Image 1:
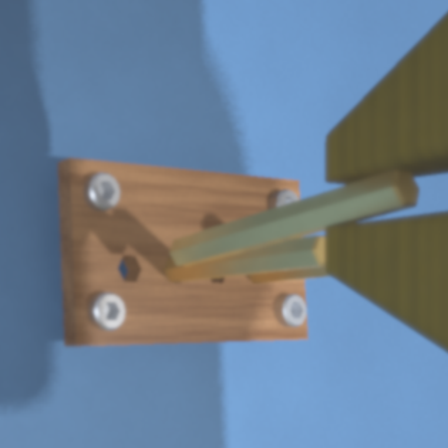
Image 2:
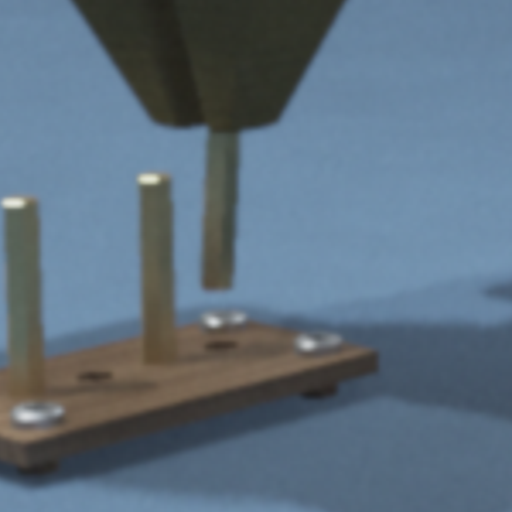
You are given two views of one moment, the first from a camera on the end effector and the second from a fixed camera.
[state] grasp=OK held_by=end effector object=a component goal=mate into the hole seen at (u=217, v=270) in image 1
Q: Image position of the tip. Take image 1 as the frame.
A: (179, 253)
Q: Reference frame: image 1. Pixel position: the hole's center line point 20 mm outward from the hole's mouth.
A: (338, 256)
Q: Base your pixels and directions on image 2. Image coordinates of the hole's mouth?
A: (94, 376)
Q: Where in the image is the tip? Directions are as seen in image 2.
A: (216, 287)
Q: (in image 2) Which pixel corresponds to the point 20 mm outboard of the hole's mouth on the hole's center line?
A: (90, 222)
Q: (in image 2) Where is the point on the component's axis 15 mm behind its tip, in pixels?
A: (221, 178)
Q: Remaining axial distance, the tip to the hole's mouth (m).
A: 0.008 m
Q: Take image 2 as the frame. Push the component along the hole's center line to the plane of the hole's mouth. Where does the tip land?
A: (217, 350)
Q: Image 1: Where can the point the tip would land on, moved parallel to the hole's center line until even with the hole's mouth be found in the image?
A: (137, 260)
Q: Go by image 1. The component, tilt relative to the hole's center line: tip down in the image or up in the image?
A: down
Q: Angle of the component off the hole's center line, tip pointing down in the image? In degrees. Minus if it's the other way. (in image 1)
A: 6
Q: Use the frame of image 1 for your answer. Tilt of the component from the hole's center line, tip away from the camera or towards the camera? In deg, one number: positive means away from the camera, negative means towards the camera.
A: -1
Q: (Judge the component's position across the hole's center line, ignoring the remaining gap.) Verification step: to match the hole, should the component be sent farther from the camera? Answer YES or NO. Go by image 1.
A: YES
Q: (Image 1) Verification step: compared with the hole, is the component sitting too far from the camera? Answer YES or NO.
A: NO
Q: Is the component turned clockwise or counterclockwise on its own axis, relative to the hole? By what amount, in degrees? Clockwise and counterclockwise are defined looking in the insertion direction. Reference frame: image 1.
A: 0 degrees
